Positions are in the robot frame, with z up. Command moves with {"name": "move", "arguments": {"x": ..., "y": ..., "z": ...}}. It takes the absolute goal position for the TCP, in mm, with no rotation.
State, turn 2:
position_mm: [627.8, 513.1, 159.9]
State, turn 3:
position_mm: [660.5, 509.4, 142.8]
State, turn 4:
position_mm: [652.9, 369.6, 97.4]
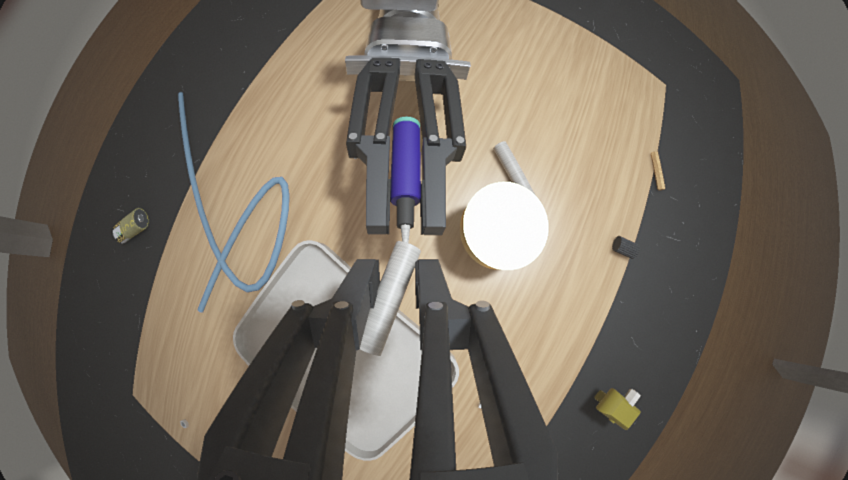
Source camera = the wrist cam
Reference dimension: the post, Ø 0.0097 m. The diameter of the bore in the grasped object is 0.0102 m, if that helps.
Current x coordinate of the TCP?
652.9
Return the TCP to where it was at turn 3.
{"name": "move", "arguments": {"x": 660.5, "y": 509.4, "z": 142.8}}
